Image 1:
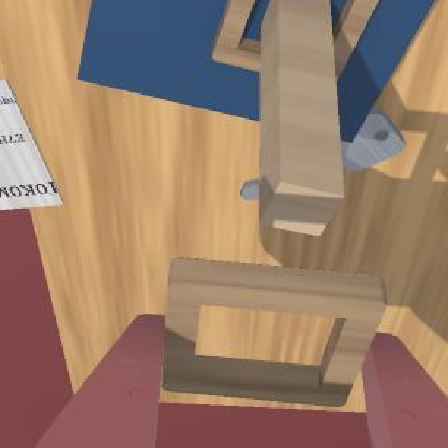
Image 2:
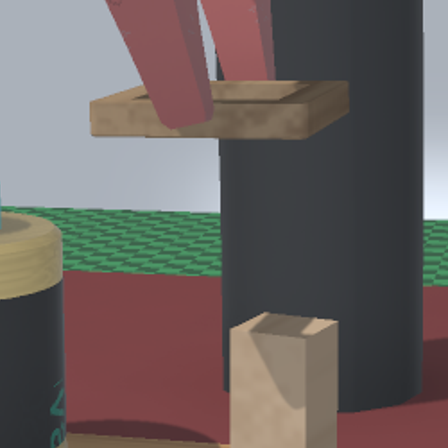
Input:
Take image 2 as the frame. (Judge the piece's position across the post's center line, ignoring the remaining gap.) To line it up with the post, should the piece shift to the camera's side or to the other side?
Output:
the other side
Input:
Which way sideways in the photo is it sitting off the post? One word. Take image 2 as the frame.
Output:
left
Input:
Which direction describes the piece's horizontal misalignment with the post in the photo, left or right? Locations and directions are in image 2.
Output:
Left
